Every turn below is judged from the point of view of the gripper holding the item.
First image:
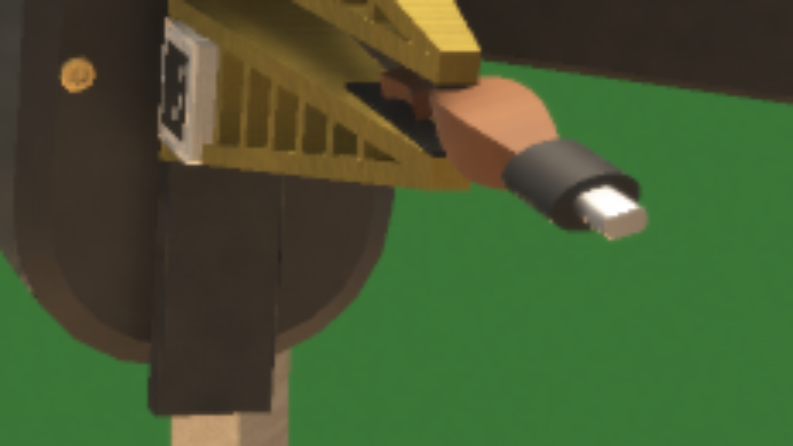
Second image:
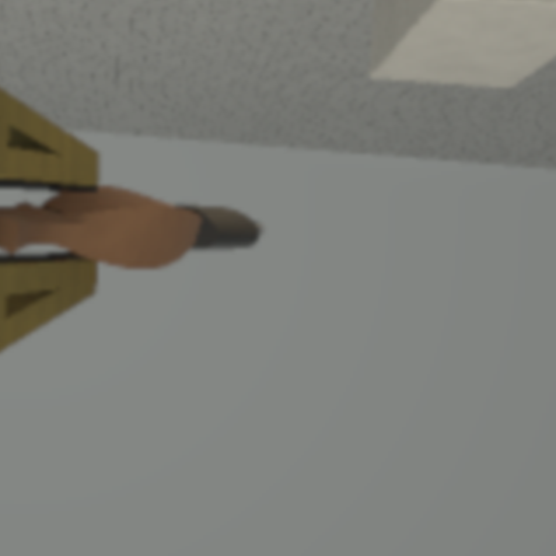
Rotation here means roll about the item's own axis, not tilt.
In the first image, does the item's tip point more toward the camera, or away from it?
Toward
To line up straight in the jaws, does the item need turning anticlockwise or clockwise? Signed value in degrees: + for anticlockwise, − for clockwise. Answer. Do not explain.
17
